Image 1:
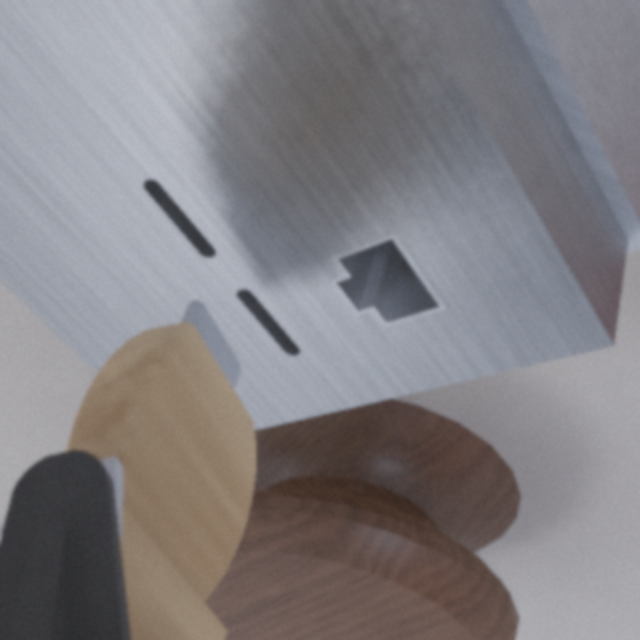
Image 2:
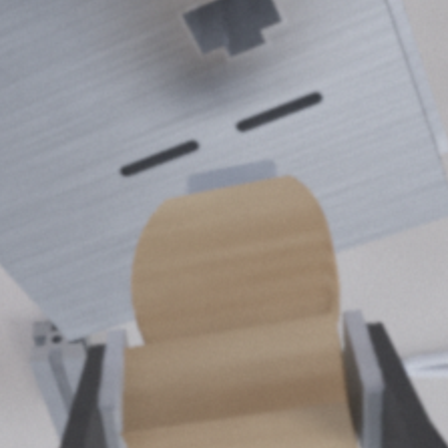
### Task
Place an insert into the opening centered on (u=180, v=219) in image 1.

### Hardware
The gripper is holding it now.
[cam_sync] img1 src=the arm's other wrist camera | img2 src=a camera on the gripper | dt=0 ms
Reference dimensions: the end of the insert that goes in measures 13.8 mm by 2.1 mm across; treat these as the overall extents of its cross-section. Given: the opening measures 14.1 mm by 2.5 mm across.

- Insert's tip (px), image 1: [216, 336]
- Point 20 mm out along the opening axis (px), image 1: [131, 336]
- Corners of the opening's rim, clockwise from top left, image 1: [139, 184], [154, 176], [219, 253], [204, 259]
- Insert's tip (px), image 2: [230, 171]
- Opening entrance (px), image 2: [159, 158]
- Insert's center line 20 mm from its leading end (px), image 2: [235, 269]
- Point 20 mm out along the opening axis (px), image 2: [158, 248]
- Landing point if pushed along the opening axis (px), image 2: [227, 130]
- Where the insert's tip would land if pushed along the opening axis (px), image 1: [236, 282]

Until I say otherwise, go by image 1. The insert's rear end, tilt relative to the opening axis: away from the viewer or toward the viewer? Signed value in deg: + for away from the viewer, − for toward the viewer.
-1.4

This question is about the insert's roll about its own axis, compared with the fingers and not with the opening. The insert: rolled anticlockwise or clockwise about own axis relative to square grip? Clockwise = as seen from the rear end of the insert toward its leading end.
Anticlockwise

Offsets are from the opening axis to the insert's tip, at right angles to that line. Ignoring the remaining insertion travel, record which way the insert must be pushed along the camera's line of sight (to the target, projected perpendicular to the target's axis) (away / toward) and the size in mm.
Toward, 7.0 mm

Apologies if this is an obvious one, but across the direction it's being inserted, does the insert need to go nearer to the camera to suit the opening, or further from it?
nearer

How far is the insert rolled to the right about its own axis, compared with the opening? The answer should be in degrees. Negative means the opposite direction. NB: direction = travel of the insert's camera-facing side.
10.8

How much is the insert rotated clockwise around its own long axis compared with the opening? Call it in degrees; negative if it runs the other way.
10.8

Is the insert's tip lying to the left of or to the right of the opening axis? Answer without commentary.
Right

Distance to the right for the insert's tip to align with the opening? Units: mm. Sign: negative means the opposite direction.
-9.8

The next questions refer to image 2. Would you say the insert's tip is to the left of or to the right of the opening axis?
Right

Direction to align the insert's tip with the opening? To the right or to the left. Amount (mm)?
11.0 mm left
